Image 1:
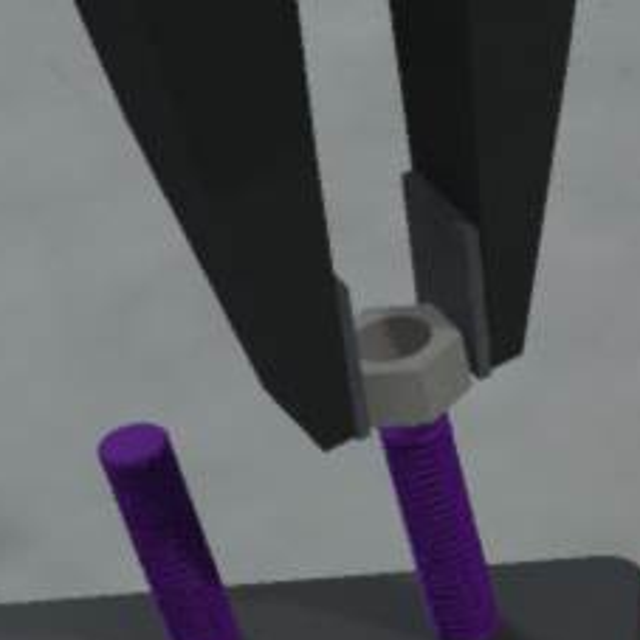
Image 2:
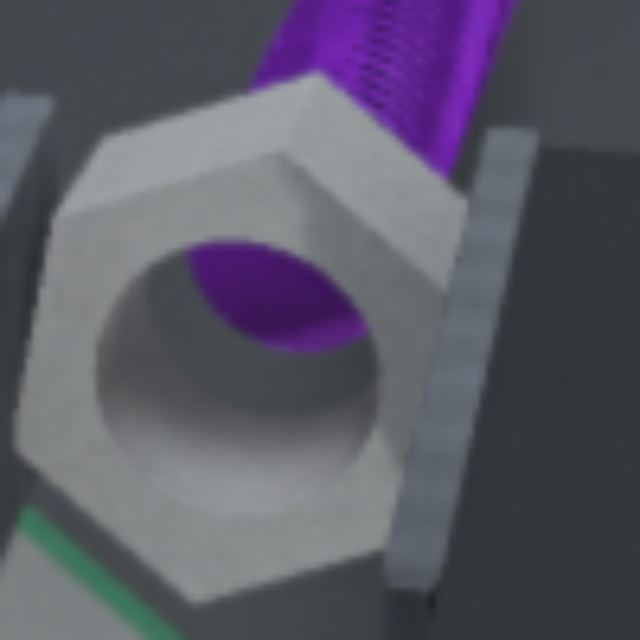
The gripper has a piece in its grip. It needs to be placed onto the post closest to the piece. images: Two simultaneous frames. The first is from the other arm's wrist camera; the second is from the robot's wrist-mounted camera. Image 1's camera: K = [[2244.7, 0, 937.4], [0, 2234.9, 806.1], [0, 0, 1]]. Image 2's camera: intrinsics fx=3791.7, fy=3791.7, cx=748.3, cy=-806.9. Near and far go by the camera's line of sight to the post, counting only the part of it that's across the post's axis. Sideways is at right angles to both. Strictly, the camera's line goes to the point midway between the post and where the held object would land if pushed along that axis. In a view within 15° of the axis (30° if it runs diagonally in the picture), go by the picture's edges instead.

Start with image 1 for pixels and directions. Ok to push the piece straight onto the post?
Yes. It's lined up and straight, so slide it straight on.
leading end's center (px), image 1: (405, 392)
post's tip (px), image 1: (412, 419)
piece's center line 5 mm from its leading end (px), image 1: (396, 361)
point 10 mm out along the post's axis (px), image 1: (395, 357)
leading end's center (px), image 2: (278, 286)
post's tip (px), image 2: (298, 243)
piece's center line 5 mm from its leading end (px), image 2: (254, 339)
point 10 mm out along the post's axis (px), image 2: (251, 346)
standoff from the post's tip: 0.44 cm
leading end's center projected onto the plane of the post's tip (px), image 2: (298, 243)
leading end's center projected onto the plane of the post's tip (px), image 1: (412, 419)
